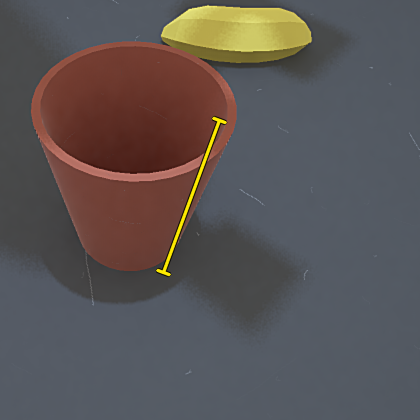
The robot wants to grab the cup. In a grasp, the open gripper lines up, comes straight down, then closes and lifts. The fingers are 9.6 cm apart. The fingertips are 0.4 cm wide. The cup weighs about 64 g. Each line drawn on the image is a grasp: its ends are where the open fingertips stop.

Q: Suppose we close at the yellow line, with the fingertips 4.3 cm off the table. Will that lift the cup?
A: No.
